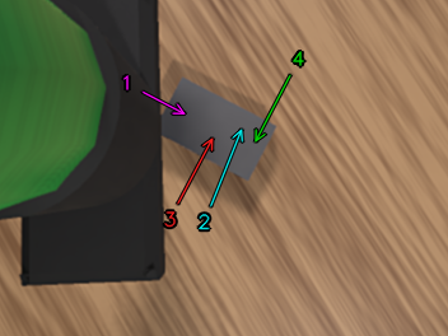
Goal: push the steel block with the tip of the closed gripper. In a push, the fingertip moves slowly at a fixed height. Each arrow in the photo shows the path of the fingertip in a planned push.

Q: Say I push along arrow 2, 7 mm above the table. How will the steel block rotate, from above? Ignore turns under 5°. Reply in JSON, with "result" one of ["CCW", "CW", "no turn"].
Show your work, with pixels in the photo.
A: The push goes from [210, 206] to [241, 130].
In the photo, it goes mostly up.
The center of mass is at [215, 130].
The push's line passes right of the center of mass.
Pushing up, right of the center of mass, turns it counterclockwise.
Answer: {"result": "CCW"}
